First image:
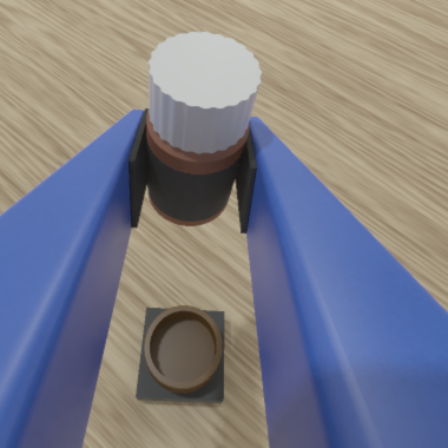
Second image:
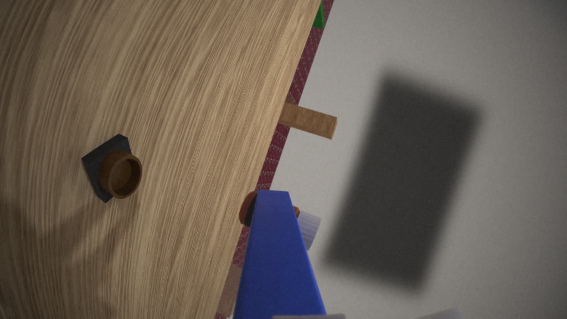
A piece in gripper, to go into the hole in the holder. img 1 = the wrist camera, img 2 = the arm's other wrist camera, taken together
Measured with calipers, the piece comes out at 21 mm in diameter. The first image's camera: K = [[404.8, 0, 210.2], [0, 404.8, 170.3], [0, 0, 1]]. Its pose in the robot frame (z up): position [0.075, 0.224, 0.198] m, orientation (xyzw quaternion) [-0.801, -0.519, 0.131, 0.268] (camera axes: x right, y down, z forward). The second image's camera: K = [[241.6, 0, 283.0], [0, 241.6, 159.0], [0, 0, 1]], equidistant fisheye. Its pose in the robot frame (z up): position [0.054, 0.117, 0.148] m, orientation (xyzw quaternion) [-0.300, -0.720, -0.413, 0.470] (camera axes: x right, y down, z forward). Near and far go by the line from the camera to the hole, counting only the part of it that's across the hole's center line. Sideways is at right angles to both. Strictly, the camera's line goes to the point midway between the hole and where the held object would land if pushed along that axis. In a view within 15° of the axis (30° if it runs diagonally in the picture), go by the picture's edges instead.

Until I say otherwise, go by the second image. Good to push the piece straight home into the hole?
No. Swing the piece's back end 3° nearer to the camera, pivoting on its leading end. Shift the piece 17.2 mm toward the bottom of the picture and 11.0 mm nearer to the camera. Then guide it straight in.
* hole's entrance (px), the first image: (183, 344)
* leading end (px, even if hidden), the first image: (188, 193)
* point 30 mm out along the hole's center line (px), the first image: (184, 325)
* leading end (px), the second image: (245, 205)
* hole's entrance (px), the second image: (126, 177)
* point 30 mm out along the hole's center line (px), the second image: (155, 195)
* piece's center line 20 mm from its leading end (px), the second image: (277, 219)
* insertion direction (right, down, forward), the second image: [-0.92, -0.31, 0.22]
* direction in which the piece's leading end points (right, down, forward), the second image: [-0.92, -0.34, 0.18]
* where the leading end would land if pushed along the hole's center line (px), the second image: (146, 160)
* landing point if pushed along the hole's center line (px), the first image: (184, 293)
